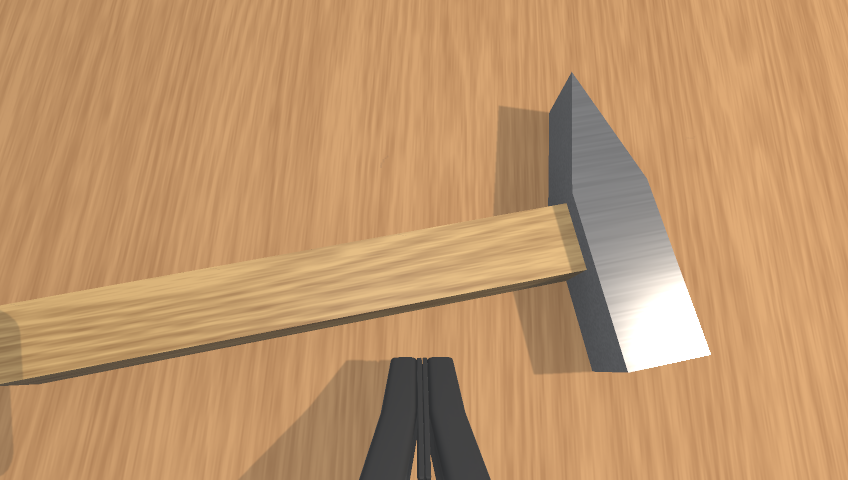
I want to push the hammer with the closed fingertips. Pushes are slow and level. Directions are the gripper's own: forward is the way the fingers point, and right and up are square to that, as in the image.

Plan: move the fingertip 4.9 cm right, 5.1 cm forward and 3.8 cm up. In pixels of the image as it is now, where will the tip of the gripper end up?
[567, 175]

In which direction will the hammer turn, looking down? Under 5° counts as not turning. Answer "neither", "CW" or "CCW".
CW

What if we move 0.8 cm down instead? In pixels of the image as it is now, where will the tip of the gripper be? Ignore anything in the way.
[420, 390]

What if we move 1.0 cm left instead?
[385, 375]
